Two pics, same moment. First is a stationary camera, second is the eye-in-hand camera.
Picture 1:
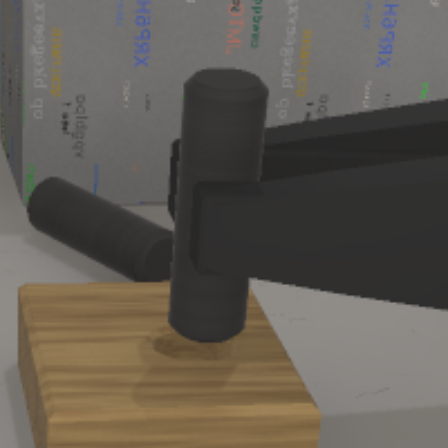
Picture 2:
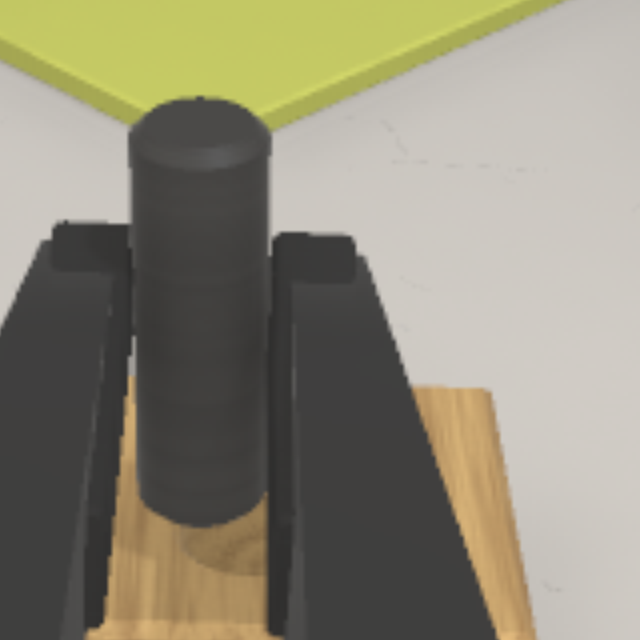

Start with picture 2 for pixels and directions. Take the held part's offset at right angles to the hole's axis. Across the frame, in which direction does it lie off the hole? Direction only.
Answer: left
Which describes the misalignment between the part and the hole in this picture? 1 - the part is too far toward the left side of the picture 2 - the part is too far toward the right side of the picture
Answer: 1
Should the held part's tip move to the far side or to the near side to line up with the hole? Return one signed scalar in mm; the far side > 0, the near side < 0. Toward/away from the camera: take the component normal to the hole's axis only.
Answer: +1.1
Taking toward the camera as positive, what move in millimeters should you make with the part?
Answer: -1.1 mm
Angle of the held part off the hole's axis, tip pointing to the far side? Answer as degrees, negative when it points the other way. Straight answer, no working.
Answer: 0
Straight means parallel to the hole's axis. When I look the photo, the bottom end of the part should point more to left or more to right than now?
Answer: left
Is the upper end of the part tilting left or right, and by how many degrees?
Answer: Left, 3 degrees
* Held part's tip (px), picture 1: [206, 329]
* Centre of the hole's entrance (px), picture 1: [192, 341]
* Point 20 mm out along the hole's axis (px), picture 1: [201, 213]
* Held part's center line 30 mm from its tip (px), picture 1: [222, 129]
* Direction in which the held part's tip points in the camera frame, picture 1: [-0.06, 0.82, 0.57]
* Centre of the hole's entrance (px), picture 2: [248, 525]
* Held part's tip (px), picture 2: [202, 495]
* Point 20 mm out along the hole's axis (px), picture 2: [261, 338]
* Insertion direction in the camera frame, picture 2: [-0.07, 0.87, 0.49]
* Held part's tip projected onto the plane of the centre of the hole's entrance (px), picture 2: [200, 531]
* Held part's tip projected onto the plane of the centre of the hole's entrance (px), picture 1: [204, 353]
